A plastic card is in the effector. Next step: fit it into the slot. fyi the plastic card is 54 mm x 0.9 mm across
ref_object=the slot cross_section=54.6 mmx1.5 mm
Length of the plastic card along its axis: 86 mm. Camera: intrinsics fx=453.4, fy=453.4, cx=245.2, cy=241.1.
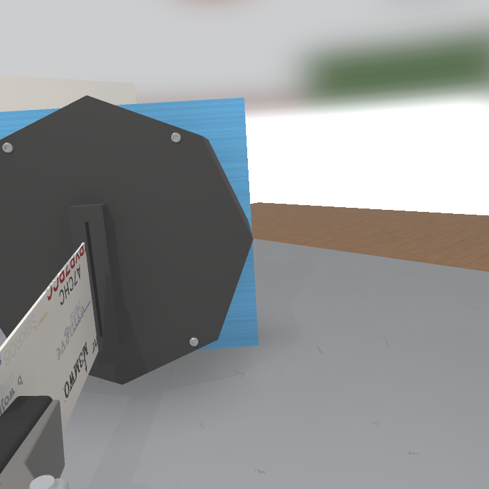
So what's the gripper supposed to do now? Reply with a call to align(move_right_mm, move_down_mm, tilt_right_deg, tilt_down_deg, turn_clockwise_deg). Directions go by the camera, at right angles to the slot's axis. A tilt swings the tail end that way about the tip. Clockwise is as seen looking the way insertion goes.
align(-0.7, -5.8, 0, -11, -4)

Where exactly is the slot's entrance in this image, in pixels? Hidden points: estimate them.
(94, 281)

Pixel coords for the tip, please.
(90, 299)

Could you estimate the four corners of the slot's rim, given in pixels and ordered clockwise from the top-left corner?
(85, 223), (88, 223), (103, 335), (99, 335)

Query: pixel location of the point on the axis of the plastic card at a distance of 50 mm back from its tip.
(49, 372)

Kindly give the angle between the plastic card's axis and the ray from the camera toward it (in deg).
32.9°

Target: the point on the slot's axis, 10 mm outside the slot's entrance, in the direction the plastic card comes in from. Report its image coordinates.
(87, 287)

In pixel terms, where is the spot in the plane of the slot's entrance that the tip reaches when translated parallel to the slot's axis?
(96, 293)

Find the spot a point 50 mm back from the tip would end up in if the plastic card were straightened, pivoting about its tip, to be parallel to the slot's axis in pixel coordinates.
(45, 347)
